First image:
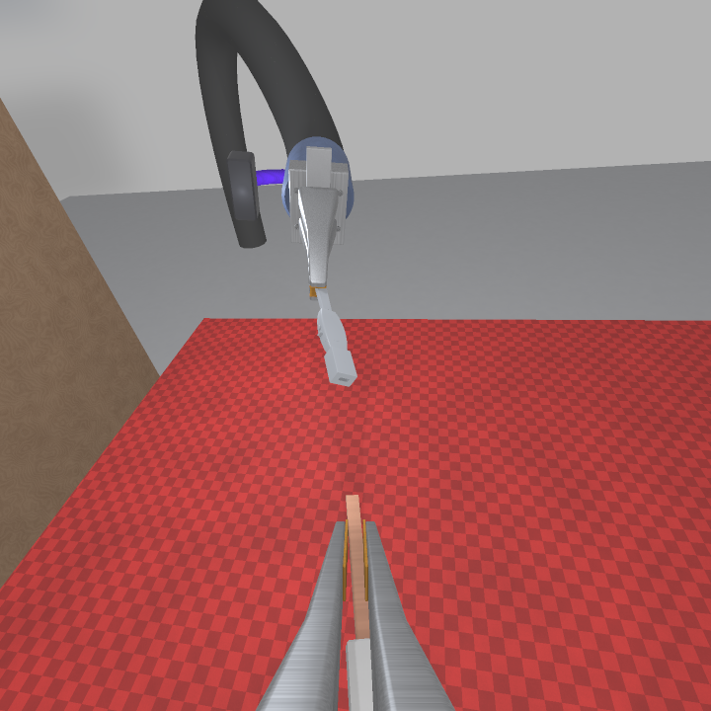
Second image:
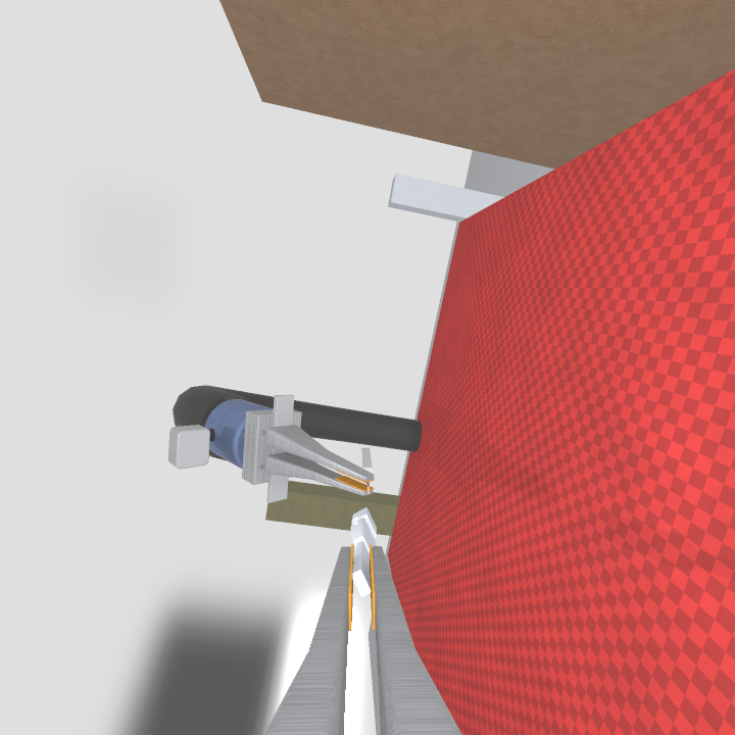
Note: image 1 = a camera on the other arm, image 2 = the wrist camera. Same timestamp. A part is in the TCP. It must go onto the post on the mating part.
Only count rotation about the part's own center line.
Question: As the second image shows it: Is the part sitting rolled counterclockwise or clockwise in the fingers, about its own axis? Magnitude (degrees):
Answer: counterclockwise, 25.7°

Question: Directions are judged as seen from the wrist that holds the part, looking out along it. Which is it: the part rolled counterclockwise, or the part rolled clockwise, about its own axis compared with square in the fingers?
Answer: counterclockwise

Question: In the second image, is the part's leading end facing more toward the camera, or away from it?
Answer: away

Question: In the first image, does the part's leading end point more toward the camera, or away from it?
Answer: toward
